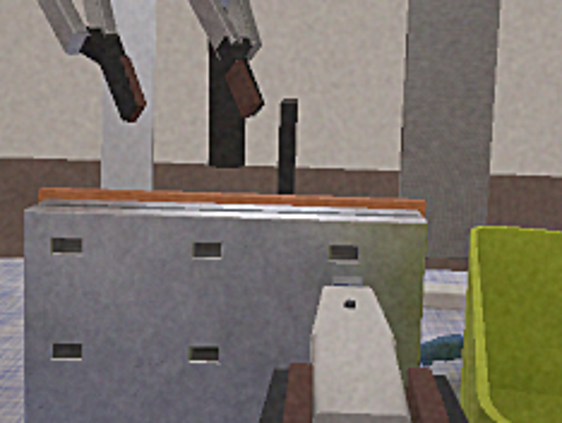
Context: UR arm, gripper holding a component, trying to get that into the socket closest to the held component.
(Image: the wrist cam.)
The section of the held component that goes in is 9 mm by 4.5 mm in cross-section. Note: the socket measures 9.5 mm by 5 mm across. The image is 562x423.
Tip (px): (346, 282)
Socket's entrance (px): (344, 254)
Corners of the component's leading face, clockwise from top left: (333, 275), (360, 276), (359, 289), (332, 288)
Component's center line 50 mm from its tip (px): (353, 356)
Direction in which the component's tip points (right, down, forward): [0.00, -0.09, 1.00]
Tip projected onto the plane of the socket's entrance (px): (343, 268)
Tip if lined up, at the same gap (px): (347, 267)
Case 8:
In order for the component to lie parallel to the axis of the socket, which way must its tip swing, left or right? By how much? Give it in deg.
Left, 2°
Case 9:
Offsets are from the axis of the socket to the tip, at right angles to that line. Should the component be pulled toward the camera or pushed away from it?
pulled
